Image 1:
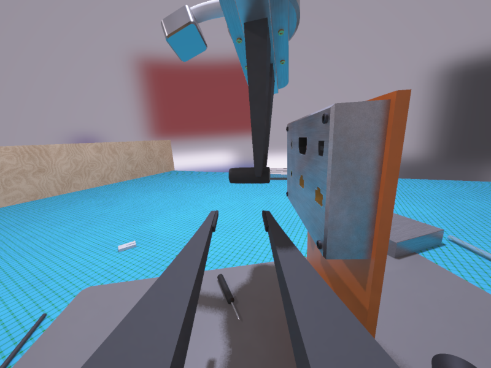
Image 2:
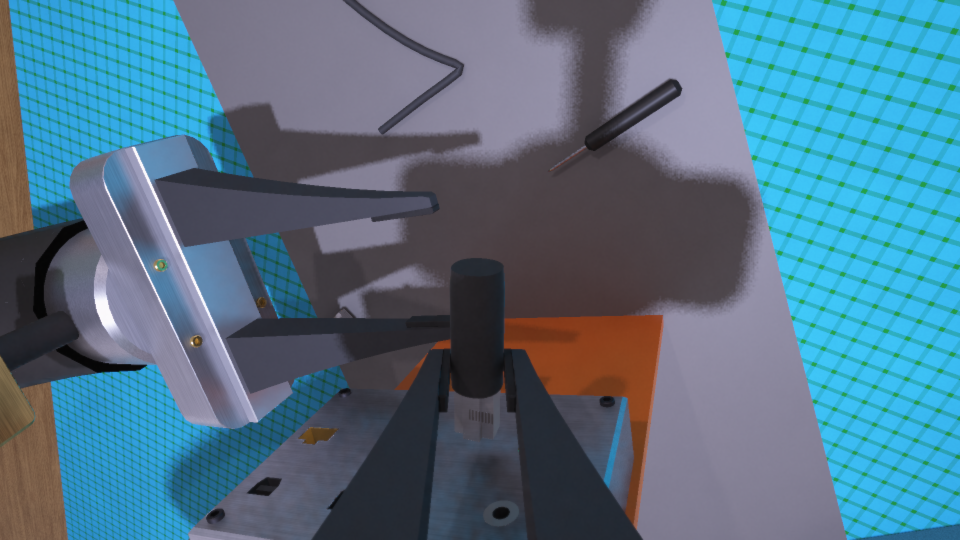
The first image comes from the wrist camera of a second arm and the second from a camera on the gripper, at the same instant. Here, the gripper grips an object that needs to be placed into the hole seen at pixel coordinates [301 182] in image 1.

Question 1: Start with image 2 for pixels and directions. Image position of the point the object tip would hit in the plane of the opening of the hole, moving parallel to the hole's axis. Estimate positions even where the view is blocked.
(481, 448)

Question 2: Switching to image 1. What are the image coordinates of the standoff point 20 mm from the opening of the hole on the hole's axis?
(274, 183)

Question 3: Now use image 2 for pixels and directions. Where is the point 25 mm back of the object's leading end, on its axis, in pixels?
(477, 353)

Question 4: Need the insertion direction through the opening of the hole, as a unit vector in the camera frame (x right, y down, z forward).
[0.17, 0.94, 0.30]

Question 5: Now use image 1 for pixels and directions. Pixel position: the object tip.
(287, 174)

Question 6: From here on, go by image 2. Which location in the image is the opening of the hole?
(415, 440)

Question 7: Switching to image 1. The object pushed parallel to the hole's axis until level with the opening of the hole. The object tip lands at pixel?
(294, 174)

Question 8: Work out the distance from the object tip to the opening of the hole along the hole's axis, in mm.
6.5 mm

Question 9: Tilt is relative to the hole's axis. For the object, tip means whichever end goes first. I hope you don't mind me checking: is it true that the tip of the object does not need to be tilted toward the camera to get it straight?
Yes

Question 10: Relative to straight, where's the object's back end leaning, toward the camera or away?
It's leaning away from the camera.

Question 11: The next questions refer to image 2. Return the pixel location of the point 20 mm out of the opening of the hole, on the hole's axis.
(401, 383)

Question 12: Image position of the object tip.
(477, 429)

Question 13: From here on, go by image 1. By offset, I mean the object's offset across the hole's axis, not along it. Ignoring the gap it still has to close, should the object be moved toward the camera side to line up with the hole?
Yes

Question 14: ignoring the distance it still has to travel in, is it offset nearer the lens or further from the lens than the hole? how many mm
further from the lens, 21.9 mm
